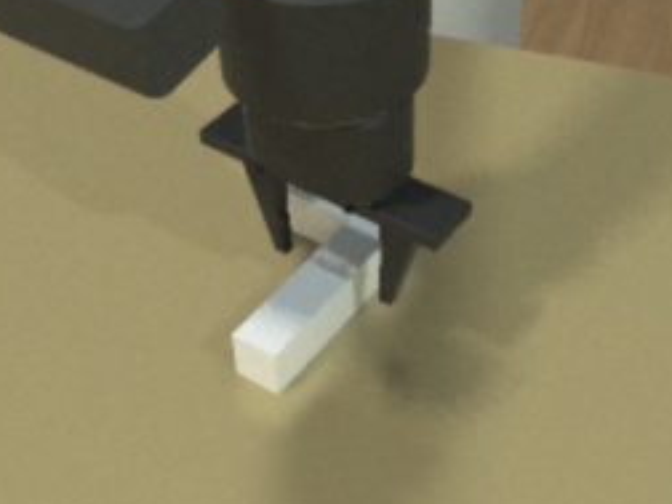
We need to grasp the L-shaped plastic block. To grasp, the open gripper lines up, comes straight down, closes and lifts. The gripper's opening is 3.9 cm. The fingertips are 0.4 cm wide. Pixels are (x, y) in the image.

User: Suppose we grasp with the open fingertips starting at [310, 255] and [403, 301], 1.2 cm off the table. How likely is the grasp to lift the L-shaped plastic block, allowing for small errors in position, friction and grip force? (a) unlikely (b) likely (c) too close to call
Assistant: b
